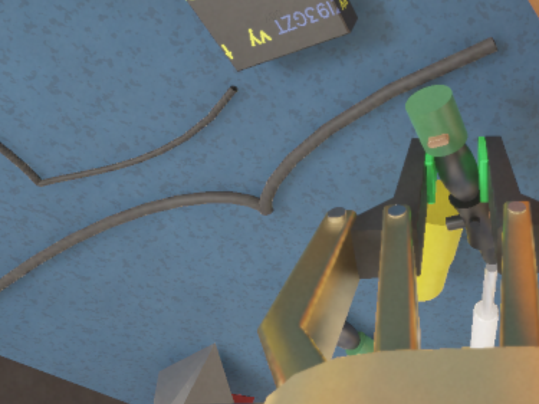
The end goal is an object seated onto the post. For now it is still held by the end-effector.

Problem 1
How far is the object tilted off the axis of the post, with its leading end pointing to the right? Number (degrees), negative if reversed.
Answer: +18

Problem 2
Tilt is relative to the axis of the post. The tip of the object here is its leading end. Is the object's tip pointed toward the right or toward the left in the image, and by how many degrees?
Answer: Toward the right, 18°

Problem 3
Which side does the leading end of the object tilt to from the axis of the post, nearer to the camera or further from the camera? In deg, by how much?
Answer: further, 6°

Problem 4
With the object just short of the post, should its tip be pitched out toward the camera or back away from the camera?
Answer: Out toward the camera

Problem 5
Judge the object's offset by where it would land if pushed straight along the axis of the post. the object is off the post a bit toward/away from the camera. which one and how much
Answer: away, 1.3 mm

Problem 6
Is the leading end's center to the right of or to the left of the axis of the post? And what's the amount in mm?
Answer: right, 0.2 mm
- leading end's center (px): (493, 255)
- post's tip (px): (491, 267)
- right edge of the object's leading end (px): (504, 255)
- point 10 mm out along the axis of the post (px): (493, 251)
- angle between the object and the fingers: 80°
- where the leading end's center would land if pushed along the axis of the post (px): (492, 264)
